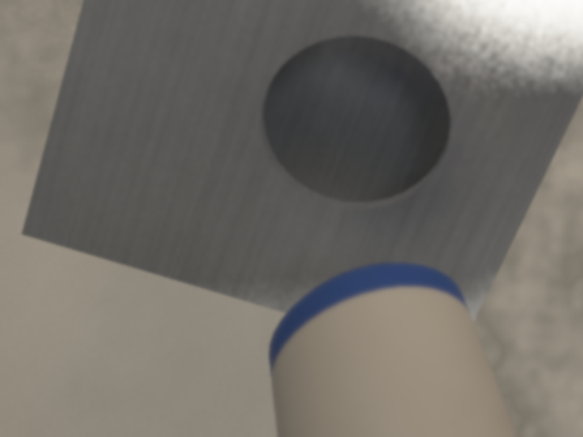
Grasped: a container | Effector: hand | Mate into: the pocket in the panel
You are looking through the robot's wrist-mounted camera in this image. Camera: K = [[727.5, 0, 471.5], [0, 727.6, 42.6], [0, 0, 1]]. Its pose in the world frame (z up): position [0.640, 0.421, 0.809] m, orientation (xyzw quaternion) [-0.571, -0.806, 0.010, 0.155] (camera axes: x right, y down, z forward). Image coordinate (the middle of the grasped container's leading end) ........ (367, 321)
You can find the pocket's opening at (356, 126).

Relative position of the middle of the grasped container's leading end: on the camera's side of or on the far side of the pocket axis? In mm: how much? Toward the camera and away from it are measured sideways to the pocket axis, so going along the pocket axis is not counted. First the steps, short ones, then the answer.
Leading end at (367, 321), pocket at (356, 126)
Gap along the axis ≈ 20.7 mm
Pushed straight in, it lands at (378, 237)
Its miss has a component of 106.5 px away from the camera
Scale that way ≈ 5.6 px/mm
Offset = 106.5 / 5.6 = 19.0 mm
Final answer: 19.0 mm to the far side
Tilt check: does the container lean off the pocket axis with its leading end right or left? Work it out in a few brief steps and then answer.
Leading end at (367, 321)
10 mm back along its center line: (384, 387)
If it were straight, that would be at (360, 375)
The difference has a component of 25.3 px right
At about 8.02 px/mm, that's 25.3 / 8.02 = 3.2 mm
Its tail end leans asin(3.2 / 10) = 19° that way, so its leading end points left
Final answer: left
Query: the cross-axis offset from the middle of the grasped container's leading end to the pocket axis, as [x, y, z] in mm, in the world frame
[-15.0, -10.0, 8.9]
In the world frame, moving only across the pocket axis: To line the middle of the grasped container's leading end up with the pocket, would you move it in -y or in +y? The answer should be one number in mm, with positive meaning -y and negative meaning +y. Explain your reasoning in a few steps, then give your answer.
Move right ≈ -6.4 mm, along [-0.17, 0.98, 0.10]
Move away from the camera ≈ -19.0 mm, along [0.84, 0.19, -0.50]
y: -6.4 × 0.98 + -19.0 × 0.19 = -9.9 mm
Final answer: 9.9
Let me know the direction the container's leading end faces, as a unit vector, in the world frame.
[-0.59, -0.35, -0.73]
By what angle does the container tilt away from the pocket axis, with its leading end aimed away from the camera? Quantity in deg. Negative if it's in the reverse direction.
-12
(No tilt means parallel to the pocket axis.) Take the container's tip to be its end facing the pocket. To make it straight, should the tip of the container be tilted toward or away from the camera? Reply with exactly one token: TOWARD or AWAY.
AWAY
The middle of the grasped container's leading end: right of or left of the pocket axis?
right
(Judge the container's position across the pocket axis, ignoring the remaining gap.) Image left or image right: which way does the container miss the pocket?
Image right
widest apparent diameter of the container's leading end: 170 px
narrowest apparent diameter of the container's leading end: 102 px
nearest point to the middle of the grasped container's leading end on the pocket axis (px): (340, 192)
